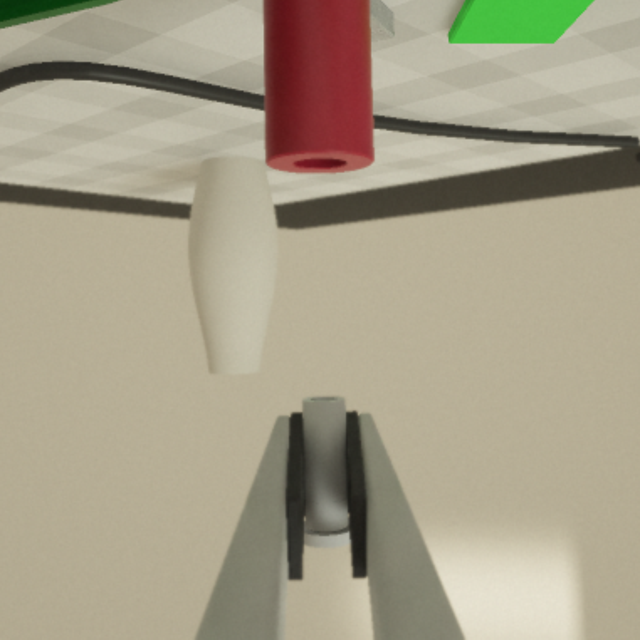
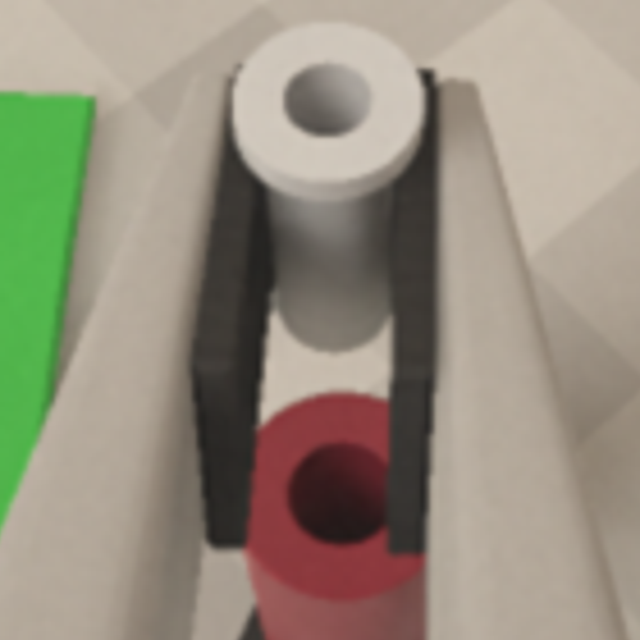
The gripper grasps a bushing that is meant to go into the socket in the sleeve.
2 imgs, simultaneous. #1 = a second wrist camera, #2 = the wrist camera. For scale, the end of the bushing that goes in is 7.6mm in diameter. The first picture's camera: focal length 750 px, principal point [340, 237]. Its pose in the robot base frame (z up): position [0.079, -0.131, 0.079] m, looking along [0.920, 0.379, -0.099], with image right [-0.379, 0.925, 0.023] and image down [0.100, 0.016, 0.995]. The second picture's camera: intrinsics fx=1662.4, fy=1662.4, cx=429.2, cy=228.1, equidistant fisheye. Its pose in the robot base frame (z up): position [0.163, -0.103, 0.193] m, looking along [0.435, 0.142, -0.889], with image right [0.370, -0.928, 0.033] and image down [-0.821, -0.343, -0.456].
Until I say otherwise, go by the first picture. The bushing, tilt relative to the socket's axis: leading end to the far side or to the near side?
Near side

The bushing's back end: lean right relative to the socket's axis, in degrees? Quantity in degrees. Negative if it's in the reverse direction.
0

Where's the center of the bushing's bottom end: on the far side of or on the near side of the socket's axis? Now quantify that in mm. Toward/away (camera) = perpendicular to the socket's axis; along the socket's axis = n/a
Near side, 0.5 mm

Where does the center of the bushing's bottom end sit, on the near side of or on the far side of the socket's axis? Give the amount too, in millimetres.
Near side, 0.5 mm
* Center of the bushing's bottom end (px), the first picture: [323, 399]
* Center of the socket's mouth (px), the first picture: [320, 164]
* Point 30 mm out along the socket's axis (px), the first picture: [323, 329]
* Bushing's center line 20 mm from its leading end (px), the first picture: [326, 515]
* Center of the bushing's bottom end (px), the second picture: [334, 301]
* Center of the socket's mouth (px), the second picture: [342, 492]
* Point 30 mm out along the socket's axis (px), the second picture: [336, 364]
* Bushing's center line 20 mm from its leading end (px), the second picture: [328, 138]
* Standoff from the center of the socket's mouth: 42.1 mm
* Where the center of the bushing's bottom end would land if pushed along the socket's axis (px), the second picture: [344, 498]
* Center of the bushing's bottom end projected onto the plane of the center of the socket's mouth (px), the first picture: [319, 163]
